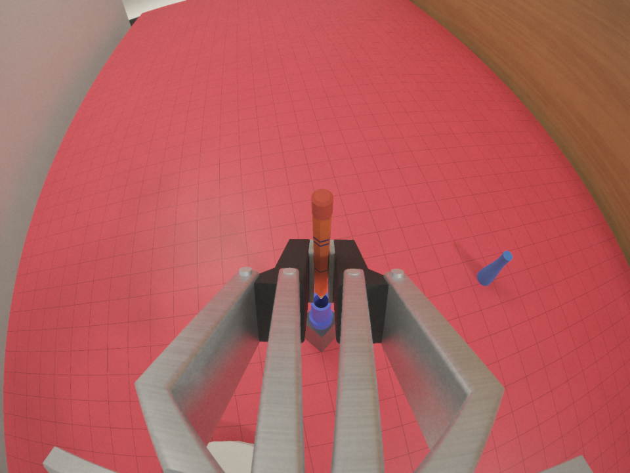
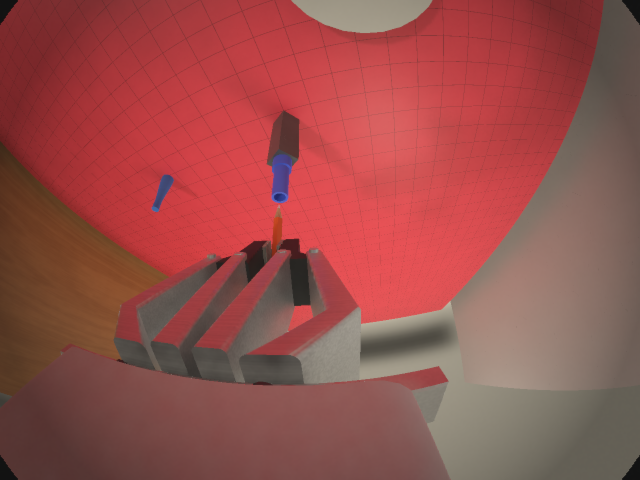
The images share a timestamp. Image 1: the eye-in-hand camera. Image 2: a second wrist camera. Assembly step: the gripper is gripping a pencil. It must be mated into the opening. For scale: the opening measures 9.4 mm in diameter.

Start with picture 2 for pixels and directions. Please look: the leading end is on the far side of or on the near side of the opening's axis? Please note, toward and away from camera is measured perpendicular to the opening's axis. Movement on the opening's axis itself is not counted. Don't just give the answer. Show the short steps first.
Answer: Picture 2: leading end at (278, 205), opening at (279, 197)
Picture 1: leading end at (321, 298), opening at (321, 300)
Let g be the gap along the axis, d the offset away from picture 2's camera, and s the offset to the right in picture 2
s ≈ -0.3 mm
In picture 2 it looks 5.8 mm out along the axis: 0.75 g + 0.66 d = 5.8
In picture 1 it looks 1.4 mm out along the axis: 0.32 g + 0.93 d + 0.19 s = 1.4
Solving: g = 9.1 mm, d = -1.6 mm
Answer: near side
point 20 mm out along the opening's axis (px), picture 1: (321, 289)
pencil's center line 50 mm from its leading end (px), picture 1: (321, 262)
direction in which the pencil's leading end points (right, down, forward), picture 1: [0.01, 0.50, 0.86]
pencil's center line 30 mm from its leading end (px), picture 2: (277, 239)
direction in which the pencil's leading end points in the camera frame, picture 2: [-0.05, -0.86, 0.51]
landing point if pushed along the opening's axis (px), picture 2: (279, 196)
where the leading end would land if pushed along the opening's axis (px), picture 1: (321, 303)
